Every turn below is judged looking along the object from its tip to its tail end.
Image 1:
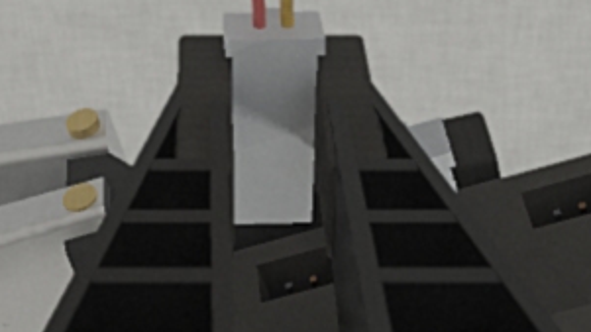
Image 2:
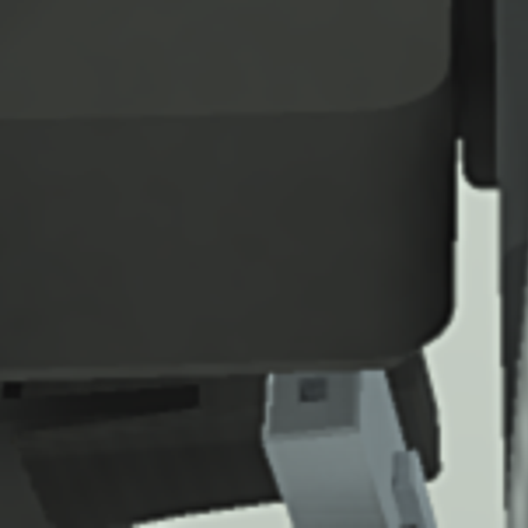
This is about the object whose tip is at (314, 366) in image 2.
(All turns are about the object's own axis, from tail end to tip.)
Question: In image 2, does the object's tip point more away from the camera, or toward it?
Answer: toward
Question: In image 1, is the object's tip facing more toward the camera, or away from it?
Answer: away
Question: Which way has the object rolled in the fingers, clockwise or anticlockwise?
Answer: clockwise
